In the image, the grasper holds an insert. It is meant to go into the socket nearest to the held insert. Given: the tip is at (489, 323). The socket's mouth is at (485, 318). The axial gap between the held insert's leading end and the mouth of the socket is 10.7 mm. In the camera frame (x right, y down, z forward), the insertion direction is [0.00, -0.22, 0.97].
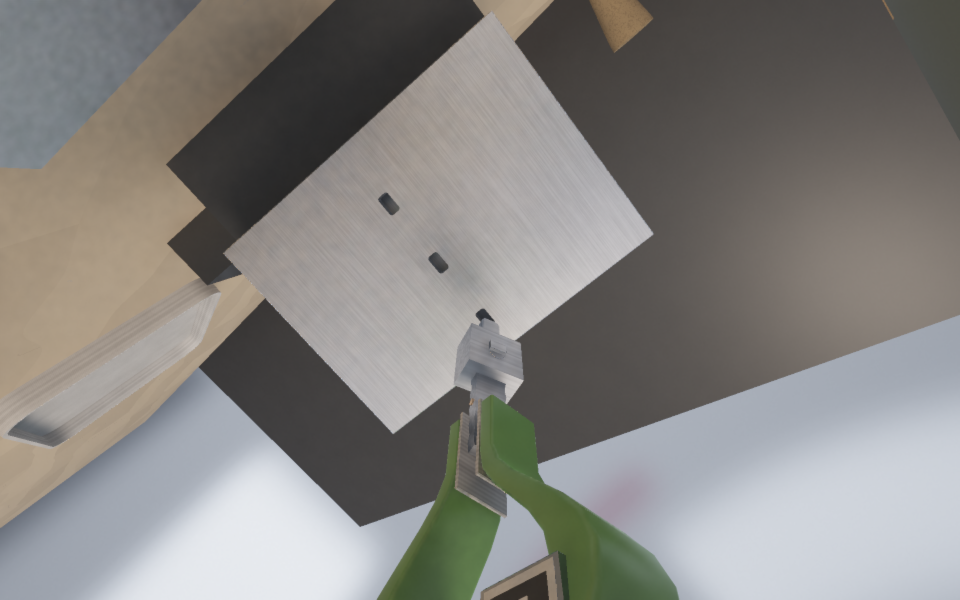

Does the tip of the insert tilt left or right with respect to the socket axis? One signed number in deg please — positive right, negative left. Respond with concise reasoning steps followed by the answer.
Tip at (489, 323)
30 mm back along its center line: (488, 378)
If it were straight, that would be at (491, 350)
The difference has a component of 4.4 px left
At about 3.27 px/mm, that's 4.4 / 3.27 = 1.3 mm
Its rear end leans asin(1.3 / 30) = 2° that way, so its tip points right
Answer: +2

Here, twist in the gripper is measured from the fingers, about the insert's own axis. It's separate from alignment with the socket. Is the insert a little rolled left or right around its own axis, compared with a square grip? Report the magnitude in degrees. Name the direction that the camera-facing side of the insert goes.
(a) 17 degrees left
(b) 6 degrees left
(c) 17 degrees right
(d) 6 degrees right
a

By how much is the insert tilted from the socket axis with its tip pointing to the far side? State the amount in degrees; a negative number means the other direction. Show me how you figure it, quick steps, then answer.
Tip at (489, 323)
30 mm back along its center line: (488, 378)
If it were straight, that would be at (491, 350)
The difference has a component of 29.7 px to the far side
At about 3.08 px/mm, that's 29.7 / 3.08 = 9.6 mm
Its rear end leans asin(9.6 / 30) = 19° that way, so its tip points to the near side
Answer: -19

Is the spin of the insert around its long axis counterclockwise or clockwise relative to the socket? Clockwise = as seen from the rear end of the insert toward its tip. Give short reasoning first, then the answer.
Across its tip, its midline runs from (482, 320) to (495, 326)
Matched to the socket, that would run from (484, 318) to (493, 328)
So it's rolled about 25° counterclockwise
Answer: Counterclockwise

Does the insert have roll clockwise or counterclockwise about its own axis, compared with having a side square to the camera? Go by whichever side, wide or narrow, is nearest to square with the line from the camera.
Clockwise
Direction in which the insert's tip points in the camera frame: [0.02, -0.53, 0.85]
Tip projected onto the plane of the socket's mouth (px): (488, 315)
